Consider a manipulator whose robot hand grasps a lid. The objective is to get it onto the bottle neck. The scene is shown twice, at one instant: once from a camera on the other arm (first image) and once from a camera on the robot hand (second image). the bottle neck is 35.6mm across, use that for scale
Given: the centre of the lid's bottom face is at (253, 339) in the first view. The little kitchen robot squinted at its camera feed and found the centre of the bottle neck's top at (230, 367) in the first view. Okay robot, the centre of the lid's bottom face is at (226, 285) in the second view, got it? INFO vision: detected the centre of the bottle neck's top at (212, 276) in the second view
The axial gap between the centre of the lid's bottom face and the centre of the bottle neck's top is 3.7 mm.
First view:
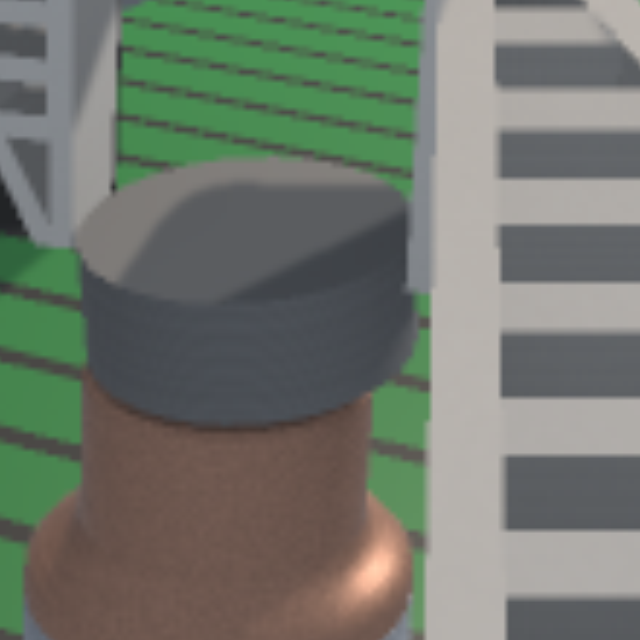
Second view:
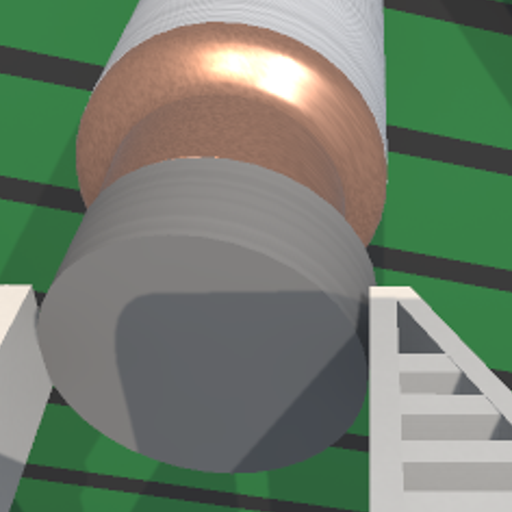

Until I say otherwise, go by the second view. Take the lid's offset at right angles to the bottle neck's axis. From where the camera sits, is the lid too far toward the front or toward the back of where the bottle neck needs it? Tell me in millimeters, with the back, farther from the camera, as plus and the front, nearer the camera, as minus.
-1.6 mm
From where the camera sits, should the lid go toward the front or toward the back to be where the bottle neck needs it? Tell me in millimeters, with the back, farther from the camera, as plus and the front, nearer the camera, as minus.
+1.6 mm
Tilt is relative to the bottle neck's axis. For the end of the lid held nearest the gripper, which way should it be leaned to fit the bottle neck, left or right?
right
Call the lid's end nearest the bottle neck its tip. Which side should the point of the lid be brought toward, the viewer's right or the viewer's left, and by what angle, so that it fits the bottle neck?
The viewer's left, 3°
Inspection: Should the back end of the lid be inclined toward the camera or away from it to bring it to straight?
The back end should be inclined 6° toward the camera.
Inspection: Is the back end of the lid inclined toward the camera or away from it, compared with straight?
The back end is inclined 6° away from the camera.
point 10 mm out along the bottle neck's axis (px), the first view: (233, 292)
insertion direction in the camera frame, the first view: [-0.08, 0.96, 0.28]
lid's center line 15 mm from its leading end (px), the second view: (204, 364)
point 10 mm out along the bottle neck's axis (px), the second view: (202, 320)
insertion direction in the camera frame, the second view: [-0.01, -0.64, 0.77]
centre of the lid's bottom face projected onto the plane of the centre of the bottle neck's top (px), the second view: (229, 270)
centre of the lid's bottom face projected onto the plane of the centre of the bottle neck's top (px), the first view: (252, 366)
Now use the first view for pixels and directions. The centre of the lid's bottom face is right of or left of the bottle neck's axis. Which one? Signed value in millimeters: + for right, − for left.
+2.7
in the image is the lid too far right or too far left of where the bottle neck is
too far right
